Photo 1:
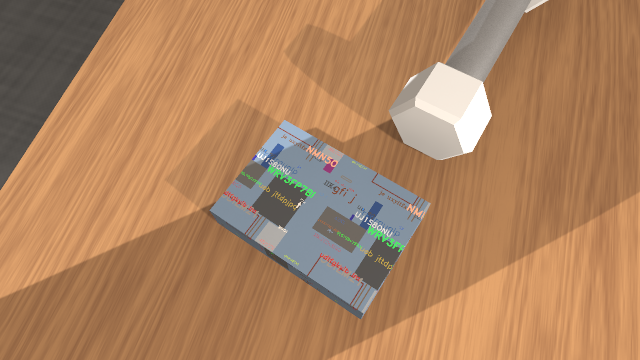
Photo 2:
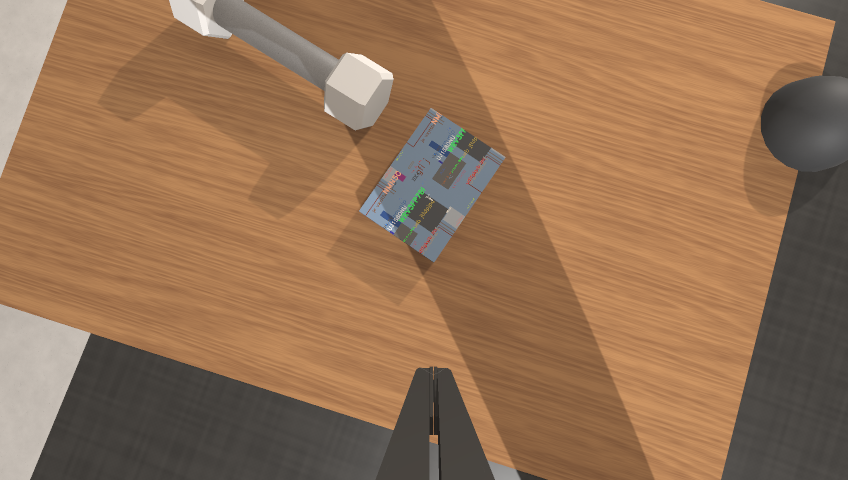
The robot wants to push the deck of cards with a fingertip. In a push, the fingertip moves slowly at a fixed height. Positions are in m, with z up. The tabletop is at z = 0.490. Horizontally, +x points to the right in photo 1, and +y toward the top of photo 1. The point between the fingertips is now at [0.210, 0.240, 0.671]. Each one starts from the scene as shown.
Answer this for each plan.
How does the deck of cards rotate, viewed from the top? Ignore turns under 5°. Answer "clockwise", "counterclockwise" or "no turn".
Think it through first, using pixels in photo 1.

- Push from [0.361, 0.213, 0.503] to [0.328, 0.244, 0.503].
Center of mass: [320, 213]
Path: [449, 260] to [378, 202]
Looking along the push, its line passes 0.024 m right of the center of mass.
Pushing on the right turns it counterclockwise.
Answer: counterclockwise

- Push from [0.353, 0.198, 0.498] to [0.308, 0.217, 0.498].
Center of mass: [320, 213]
Path: [433, 293] to [339, 255]
Looking along the push, its line passes 0.017 m left of the center of mass.
Pushing on the left turns it clockwise.
Answer: clockwise

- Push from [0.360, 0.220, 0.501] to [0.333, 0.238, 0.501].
Center of mass: [320, 213]
Path: [444, 247] to [387, 213]
Looking along the push, its line passes 0.018 m right of the center of mass.
Pushing on the right turns it counterclockwise.
Answer: counterclockwise

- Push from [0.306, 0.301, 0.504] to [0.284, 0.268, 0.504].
Center of mass: [320, 213]
Path: [333, 109] to [293, 160]
Looking along the push, its line passes 0.028 m right of the center of mass.
Pushing on the right turns it counterclockwise.
Answer: counterclockwise
